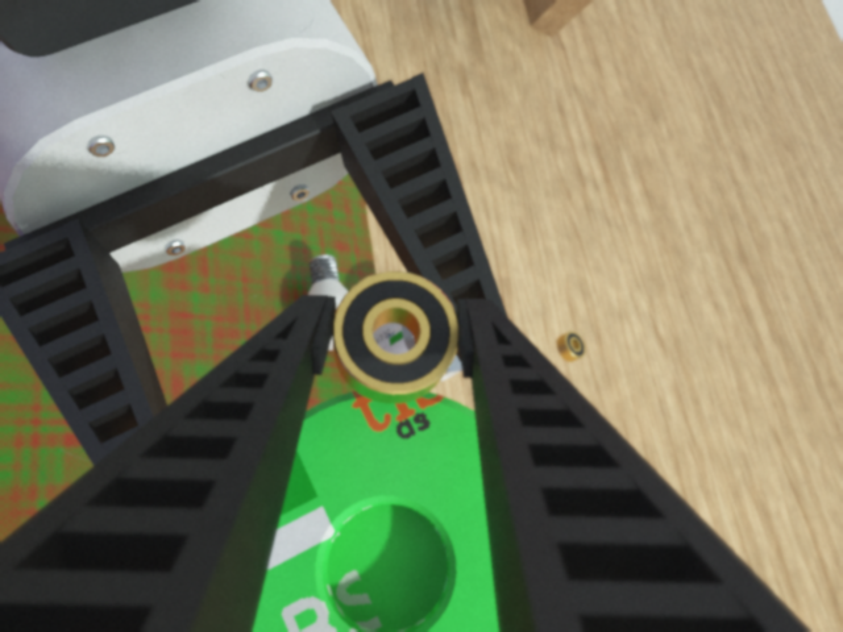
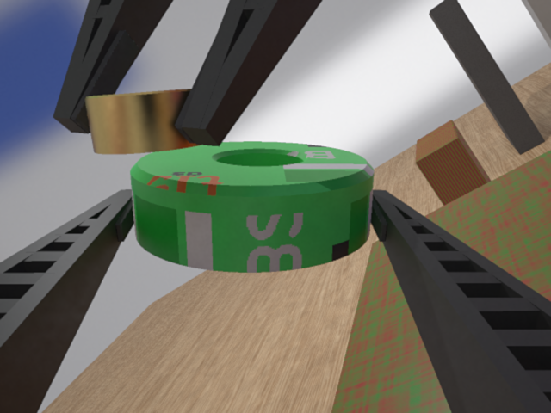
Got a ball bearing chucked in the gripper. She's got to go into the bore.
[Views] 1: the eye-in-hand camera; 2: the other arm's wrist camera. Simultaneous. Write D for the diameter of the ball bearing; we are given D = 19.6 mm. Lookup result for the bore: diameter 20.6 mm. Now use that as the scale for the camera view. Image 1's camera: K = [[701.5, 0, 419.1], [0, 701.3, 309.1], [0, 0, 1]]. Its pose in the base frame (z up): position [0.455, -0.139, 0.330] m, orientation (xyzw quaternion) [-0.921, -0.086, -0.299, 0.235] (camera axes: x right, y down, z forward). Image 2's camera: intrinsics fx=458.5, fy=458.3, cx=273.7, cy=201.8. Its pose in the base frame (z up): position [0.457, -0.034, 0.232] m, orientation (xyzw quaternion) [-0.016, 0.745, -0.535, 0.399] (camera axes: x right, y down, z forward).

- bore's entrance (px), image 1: (386, 568)
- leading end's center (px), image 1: (392, 344)
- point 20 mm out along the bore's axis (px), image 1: (381, 575)
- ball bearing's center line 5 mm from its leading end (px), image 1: (394, 336)
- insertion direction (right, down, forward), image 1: [-0.02, 0.30, 0.95]
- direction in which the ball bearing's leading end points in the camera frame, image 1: [-0.11, 0.31, 0.95]
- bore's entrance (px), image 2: (260, 156)
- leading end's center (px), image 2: (157, 144)
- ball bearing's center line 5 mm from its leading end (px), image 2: (152, 114)
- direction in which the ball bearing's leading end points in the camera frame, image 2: [0.08, 0.97, 0.25]
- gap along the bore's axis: 7.6 mm
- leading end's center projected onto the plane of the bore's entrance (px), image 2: (160, 189)
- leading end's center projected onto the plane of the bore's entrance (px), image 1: (393, 356)
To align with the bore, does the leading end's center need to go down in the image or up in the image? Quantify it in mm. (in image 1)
down, 34.9 mm
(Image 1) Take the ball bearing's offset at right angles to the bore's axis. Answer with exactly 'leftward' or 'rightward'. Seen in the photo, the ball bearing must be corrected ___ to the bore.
leftward
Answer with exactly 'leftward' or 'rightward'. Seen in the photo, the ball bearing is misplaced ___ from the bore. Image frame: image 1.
rightward
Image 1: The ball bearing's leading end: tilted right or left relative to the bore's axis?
left
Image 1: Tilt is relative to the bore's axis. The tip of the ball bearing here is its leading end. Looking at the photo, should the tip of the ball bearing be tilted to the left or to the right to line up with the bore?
To the right.
